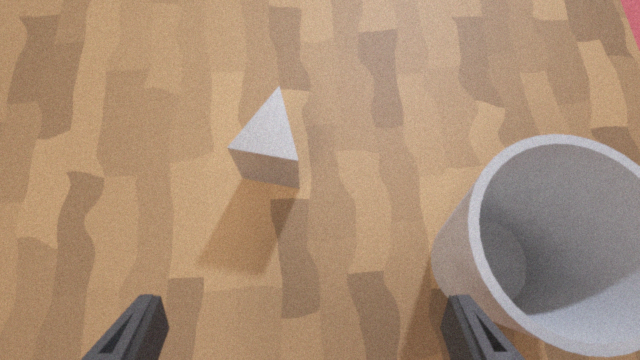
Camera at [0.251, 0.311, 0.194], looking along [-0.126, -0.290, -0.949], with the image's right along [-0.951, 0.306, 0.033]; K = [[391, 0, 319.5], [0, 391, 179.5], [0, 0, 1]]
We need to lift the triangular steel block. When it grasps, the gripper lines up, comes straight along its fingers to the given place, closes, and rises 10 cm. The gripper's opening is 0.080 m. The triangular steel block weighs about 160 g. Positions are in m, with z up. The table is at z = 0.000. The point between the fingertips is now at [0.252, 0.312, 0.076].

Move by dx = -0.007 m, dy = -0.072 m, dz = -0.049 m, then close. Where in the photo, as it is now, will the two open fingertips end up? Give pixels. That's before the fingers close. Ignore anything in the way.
[188, 147] and [361, 149]

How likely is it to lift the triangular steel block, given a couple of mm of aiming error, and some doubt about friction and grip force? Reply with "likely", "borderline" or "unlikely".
likely
